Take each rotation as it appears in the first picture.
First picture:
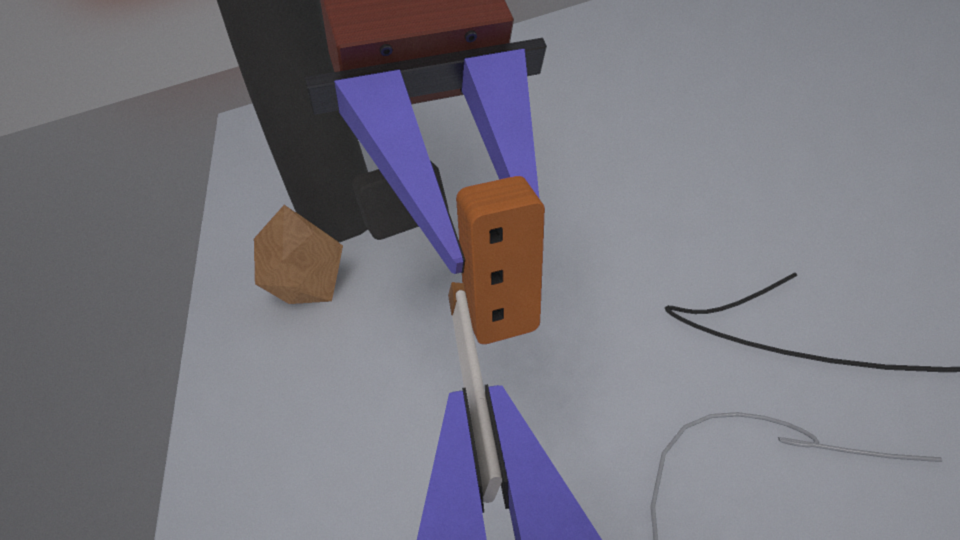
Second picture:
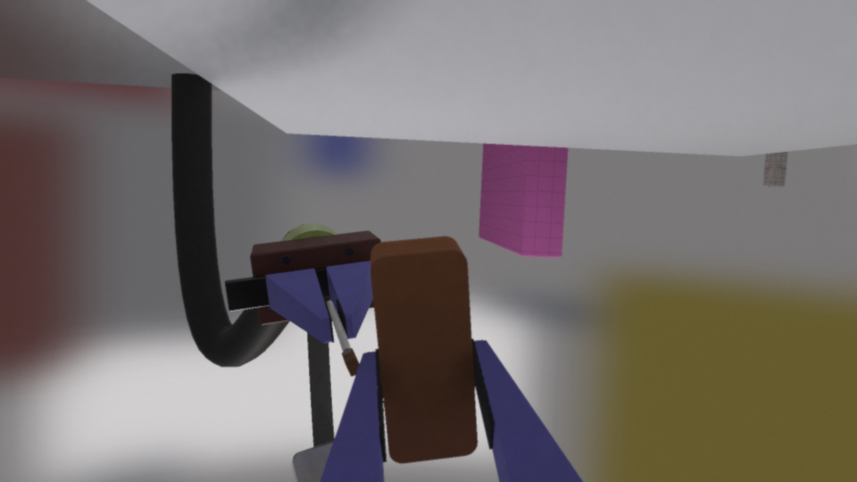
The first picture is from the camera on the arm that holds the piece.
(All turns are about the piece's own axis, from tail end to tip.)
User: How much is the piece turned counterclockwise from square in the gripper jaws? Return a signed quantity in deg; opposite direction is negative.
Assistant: -16.8
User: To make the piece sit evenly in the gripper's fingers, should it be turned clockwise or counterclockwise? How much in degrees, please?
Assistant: counterclockwise, 16.8 degrees
